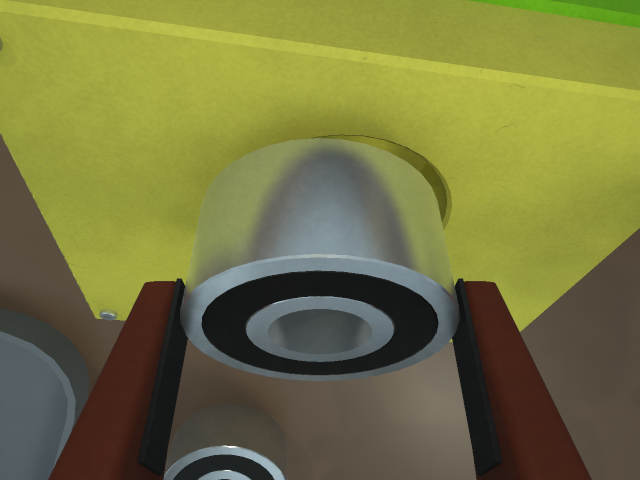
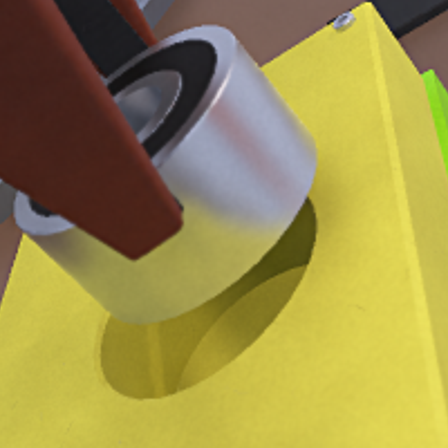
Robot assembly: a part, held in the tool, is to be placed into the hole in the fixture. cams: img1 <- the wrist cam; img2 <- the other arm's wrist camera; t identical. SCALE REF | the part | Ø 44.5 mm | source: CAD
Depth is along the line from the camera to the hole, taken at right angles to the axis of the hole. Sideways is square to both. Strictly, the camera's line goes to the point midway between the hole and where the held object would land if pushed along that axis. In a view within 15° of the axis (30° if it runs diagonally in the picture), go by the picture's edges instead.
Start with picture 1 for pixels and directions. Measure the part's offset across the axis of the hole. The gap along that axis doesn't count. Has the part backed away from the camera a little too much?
No

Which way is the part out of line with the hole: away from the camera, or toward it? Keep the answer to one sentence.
It is out of line toward the camera.

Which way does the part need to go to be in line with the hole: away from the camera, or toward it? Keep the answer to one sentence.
It needs to go away from the camera.

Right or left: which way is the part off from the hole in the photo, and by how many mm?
Left, 4.0 mm

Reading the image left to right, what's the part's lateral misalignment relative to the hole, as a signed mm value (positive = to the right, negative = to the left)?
-4.0 mm

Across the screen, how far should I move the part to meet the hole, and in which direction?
4.0 mm to the right
